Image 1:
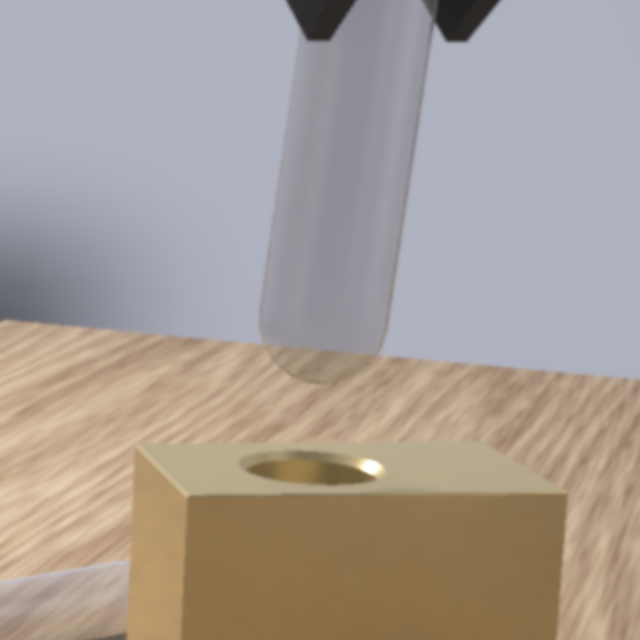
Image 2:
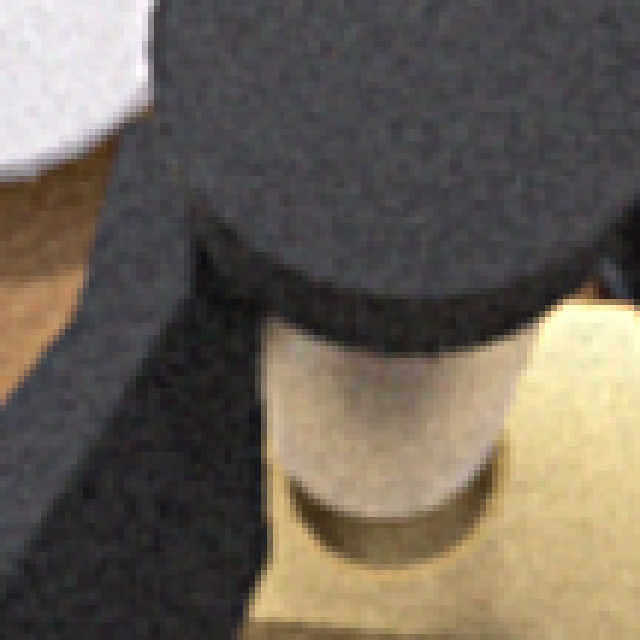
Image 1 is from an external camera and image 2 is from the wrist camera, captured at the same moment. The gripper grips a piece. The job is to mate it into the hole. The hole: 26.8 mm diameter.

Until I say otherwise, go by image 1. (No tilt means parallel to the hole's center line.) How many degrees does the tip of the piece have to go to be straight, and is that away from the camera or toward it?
3.2°, away from the camera

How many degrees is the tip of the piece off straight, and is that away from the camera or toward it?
3.2°, toward the camera

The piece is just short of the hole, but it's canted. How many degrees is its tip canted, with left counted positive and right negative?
+5.0°

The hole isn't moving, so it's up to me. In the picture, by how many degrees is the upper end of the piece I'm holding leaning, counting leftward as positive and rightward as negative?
-5.0°

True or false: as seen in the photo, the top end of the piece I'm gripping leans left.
False

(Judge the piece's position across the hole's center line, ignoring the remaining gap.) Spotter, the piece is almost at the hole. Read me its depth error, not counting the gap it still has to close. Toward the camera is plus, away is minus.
-2 mm

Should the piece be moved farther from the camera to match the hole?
No

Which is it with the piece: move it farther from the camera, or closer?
Move it closer to the camera, 2 mm.
